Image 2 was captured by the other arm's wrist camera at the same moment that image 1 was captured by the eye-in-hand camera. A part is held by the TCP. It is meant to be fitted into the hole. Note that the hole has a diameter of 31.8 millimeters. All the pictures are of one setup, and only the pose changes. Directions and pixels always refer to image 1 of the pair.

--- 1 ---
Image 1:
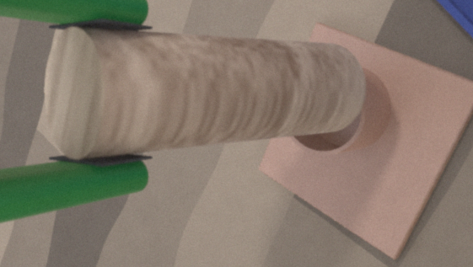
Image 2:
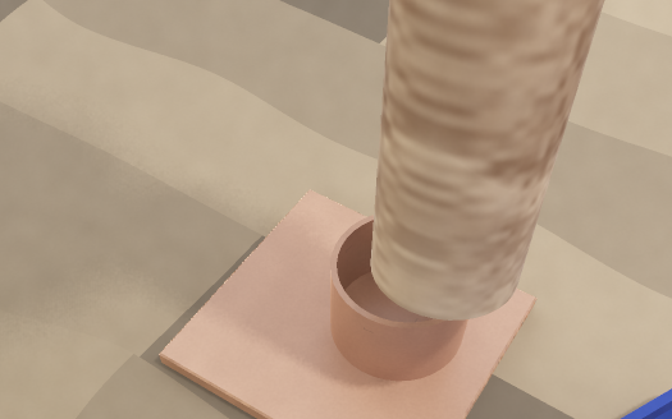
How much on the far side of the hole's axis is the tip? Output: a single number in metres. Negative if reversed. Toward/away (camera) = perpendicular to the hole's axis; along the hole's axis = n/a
-0.008

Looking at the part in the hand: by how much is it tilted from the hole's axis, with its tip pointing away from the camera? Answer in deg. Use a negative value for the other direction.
-8
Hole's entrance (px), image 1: (320, 109)
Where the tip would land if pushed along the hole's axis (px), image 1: (338, 87)
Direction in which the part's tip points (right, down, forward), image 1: [0.80, -0.02, 0.59]

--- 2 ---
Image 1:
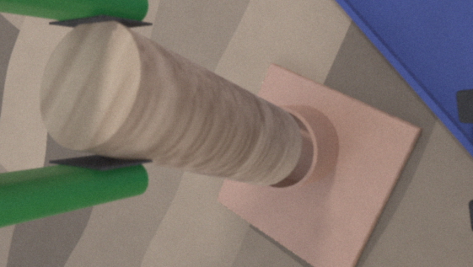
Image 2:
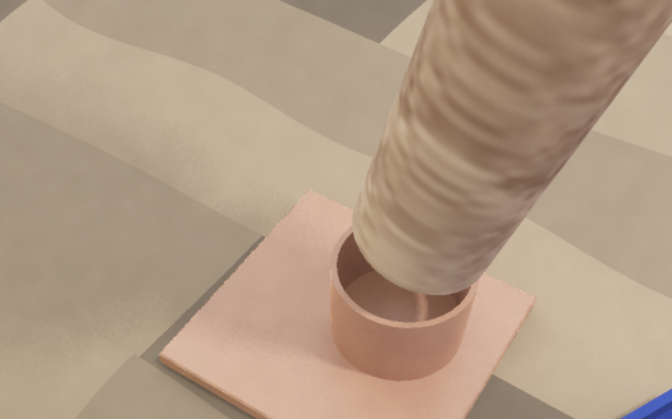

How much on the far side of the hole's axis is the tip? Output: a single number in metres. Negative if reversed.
-0.001

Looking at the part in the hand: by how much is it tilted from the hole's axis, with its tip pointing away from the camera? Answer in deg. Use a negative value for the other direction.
+6
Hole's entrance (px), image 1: (275, 148)
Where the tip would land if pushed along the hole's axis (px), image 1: (277, 141)
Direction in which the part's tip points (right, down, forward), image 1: [0.57, 0.23, 0.79]

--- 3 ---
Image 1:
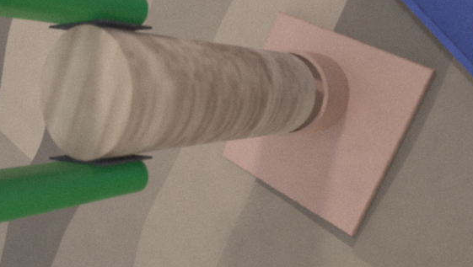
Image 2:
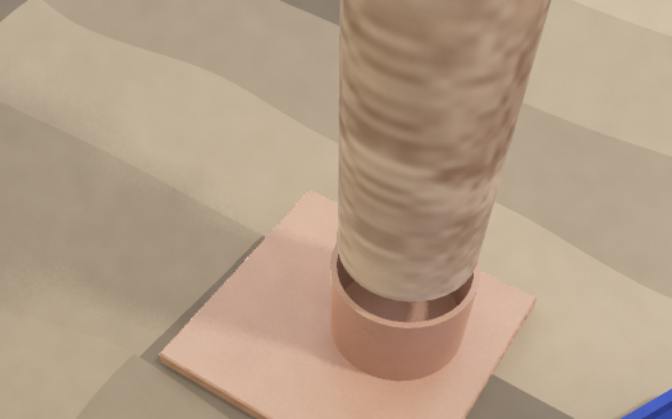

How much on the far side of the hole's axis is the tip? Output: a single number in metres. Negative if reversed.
0.000

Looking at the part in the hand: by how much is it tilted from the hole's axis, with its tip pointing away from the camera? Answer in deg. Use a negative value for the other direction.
0
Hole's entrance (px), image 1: (284, 92)
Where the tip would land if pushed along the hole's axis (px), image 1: (284, 92)
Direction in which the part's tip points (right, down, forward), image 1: [0.63, 0.00, 0.77]

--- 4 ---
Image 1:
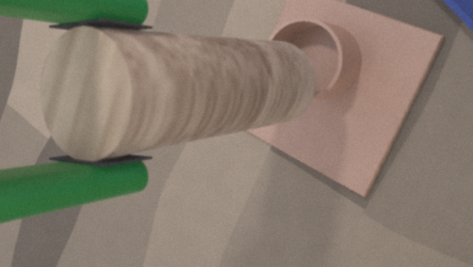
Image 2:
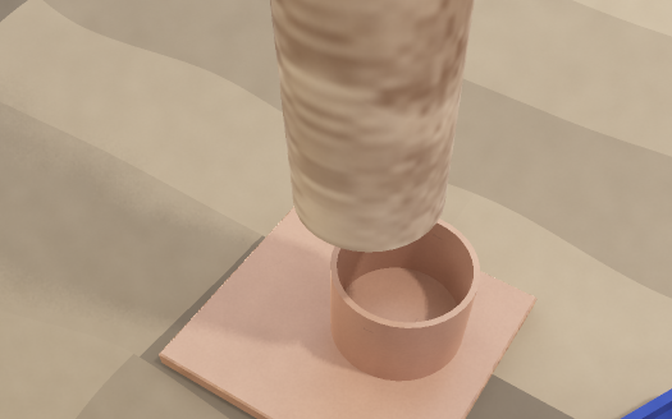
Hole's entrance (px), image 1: (300, 59)
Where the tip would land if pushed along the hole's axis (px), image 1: (298, 82)
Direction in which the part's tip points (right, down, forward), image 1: [0.63, -0.04, 0.77]
